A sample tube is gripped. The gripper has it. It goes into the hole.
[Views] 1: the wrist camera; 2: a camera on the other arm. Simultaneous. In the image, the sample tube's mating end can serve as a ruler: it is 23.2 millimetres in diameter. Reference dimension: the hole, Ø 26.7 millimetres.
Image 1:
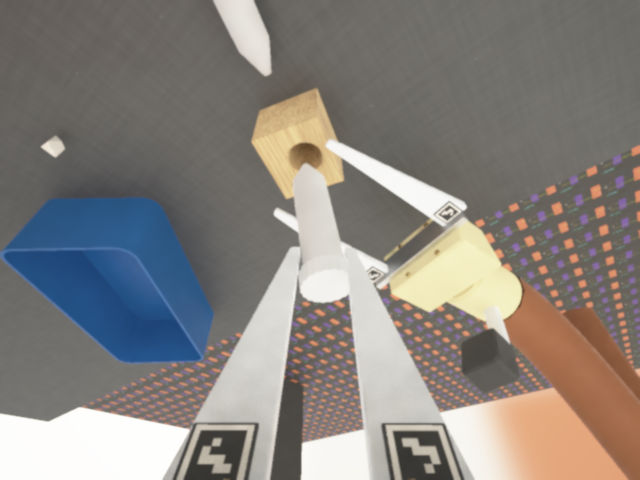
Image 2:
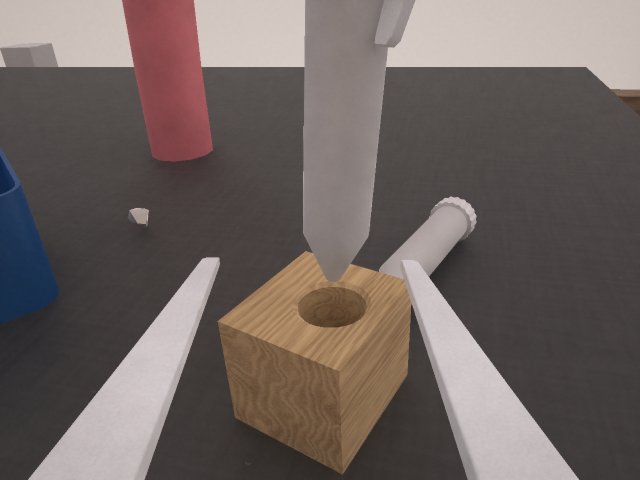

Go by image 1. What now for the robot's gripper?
Swing the sample tube's tail end 7° left, pivoting on its tip. Then push it straight in.
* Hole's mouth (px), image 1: [305, 159]
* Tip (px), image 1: [305, 166]
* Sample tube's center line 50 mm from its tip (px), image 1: [314, 211]
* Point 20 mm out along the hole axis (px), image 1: [305, 174]
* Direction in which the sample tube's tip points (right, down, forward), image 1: [-0.16, -0.71, 0.68]
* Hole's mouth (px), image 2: [331, 302]
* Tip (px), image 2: [333, 277]
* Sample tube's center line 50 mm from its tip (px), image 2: [340, 153]
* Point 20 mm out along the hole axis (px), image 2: [330, 258]
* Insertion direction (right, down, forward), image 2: [0.04, 0.88, 0.48]
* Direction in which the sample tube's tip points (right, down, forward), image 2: [-0.03, 0.82, 0.57]
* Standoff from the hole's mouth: 11.7 mm
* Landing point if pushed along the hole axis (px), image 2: [334, 302]
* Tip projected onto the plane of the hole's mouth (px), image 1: [306, 158]
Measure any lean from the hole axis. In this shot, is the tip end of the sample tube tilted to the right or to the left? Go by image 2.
It's tilted to the left.
